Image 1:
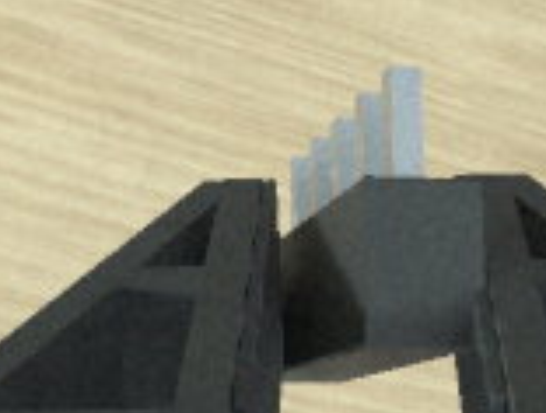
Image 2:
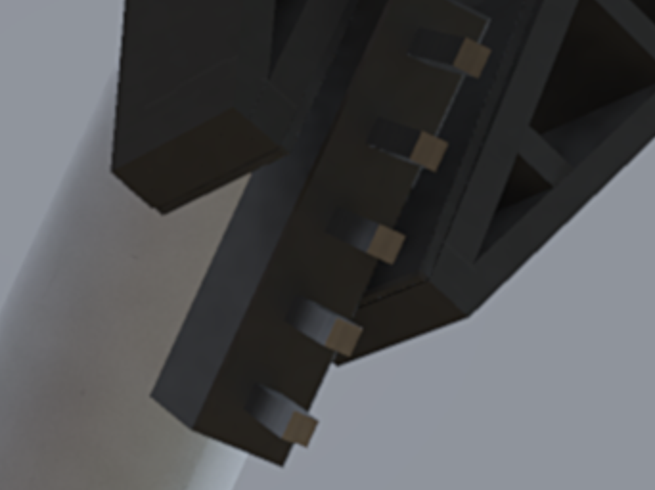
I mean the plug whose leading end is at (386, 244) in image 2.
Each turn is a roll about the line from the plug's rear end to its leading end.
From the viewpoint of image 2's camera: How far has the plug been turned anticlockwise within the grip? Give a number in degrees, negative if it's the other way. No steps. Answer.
16
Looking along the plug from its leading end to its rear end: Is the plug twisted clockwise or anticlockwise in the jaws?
Anticlockwise
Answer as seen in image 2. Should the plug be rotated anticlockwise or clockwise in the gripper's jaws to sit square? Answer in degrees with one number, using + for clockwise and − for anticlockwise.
16
